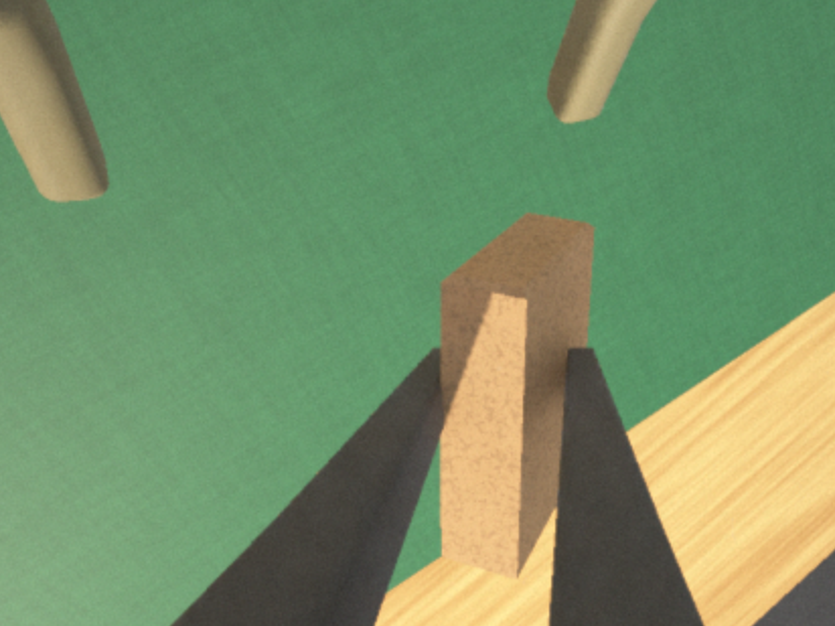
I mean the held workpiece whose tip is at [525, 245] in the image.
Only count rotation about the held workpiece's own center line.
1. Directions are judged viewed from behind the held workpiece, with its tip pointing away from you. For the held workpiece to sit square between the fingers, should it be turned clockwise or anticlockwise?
clockwise

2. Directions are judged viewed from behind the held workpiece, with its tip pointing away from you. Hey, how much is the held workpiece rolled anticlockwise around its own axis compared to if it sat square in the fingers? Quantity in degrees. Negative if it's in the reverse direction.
18

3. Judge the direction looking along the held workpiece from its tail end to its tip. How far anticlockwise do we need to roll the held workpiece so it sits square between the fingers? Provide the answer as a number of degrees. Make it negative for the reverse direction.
-18
